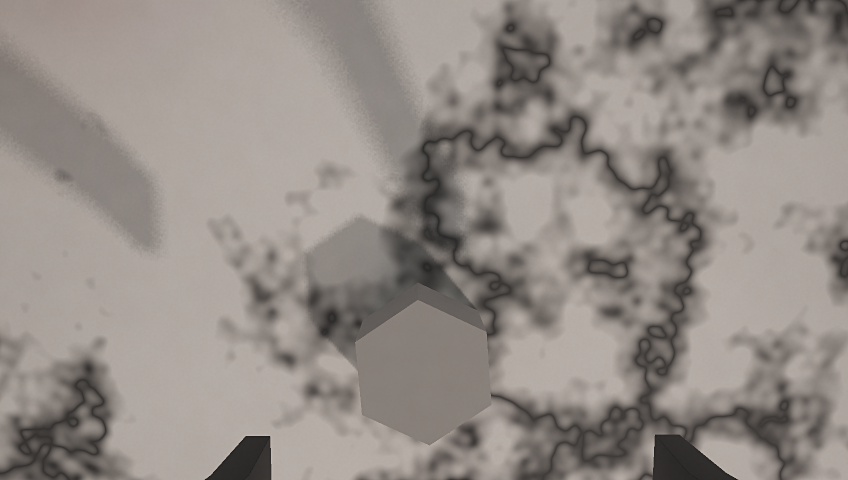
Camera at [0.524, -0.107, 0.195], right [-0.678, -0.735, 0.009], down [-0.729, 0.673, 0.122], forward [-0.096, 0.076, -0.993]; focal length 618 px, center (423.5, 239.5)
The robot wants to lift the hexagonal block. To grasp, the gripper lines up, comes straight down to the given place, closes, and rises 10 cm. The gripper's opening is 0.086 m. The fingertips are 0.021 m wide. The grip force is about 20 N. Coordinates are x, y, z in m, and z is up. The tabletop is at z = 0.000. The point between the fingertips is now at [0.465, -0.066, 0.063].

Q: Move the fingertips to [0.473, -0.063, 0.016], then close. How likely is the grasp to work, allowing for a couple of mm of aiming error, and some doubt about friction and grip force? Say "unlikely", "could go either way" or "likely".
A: likely

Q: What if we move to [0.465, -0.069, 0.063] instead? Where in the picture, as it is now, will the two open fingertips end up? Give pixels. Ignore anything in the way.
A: [281, 471] and [663, 470]

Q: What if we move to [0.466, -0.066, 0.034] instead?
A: [293, 424] and [610, 422]
